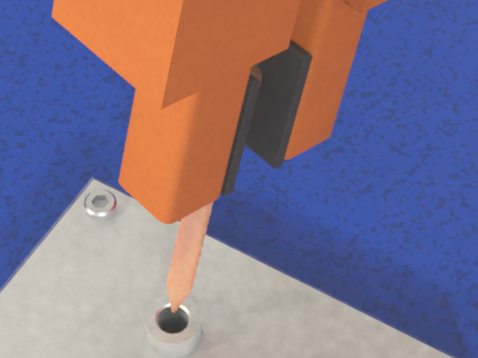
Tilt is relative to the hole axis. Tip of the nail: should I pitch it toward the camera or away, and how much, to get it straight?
Away, 8°
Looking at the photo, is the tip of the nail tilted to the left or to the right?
To the left.
